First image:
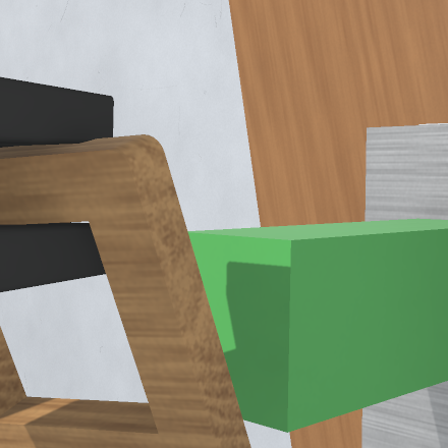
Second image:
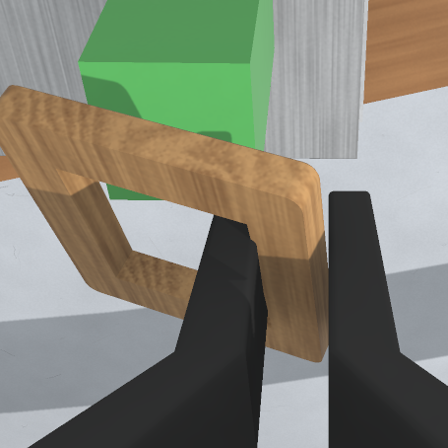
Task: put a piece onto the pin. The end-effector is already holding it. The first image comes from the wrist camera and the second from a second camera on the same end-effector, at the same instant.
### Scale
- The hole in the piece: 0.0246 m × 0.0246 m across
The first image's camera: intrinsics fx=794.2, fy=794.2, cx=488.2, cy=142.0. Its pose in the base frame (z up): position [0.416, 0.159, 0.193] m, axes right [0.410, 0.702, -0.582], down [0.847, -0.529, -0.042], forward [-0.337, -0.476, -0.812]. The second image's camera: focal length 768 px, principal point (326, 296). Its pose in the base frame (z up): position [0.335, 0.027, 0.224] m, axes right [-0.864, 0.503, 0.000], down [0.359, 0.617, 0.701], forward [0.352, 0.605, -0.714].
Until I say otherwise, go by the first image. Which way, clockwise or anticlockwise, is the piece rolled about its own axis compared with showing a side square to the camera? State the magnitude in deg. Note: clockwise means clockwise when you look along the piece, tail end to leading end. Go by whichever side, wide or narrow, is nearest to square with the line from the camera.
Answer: 24° clockwise
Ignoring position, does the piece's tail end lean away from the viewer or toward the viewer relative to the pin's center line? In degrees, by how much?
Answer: 13° toward
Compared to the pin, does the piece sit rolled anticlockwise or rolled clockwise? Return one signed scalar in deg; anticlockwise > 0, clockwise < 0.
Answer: 1
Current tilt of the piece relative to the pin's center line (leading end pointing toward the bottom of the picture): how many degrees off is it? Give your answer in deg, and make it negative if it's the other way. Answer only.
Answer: -23
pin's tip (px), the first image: (229, 325)
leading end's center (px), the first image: (72, 307)
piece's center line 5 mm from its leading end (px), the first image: (36, 330)
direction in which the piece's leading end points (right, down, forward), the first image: [0.30, -0.31, 0.90]
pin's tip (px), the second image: (174, 136)
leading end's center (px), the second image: (190, 223)
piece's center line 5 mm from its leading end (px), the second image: (172, 254)
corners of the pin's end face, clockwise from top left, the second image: (77, 61), (249, 63), (258, 201), (109, 199)
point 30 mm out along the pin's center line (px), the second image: (140, 272)
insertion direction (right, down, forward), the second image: [0.00, -0.70, 0.71]
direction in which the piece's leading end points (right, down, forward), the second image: [0.36, -0.82, 0.45]
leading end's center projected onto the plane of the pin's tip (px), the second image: (207, 134)
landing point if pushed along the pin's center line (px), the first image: (228, 287)
